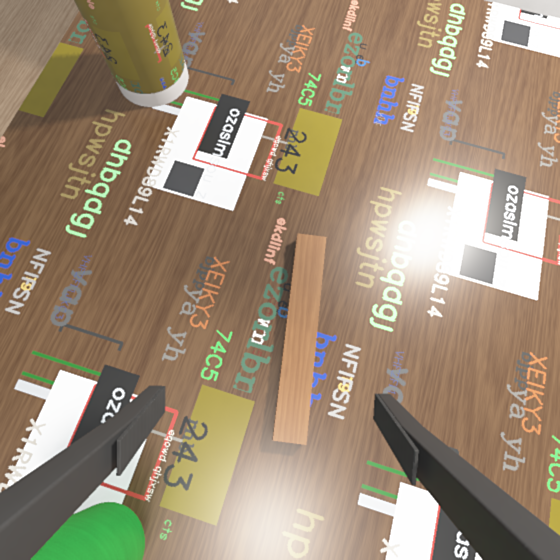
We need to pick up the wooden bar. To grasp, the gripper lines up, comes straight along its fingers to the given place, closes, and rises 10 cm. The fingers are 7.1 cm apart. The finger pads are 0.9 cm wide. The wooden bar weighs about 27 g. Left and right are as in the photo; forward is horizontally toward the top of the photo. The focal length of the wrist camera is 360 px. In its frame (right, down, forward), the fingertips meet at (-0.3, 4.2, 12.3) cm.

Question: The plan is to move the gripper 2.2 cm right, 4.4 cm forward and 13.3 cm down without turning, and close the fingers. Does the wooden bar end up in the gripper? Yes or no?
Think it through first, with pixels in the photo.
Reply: Open fingertips: (251, 326) and (348, 330)
Their height above the table: 1.0 cm
Way in: clear.
The fingers overlap it by 0.5 cm from their tips.
Width at the pads: 2.2 cm
Once gripped, the pads press on it about 5° from head-on.
Weight: about 27 g
Center of mass: (300, 332)
The pads can hold that.
Answer: Yes

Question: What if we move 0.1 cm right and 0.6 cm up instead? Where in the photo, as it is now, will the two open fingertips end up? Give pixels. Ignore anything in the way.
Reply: (162, 400) and (380, 407)

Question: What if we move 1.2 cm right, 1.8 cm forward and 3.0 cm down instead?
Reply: (216, 351) and (379, 357)
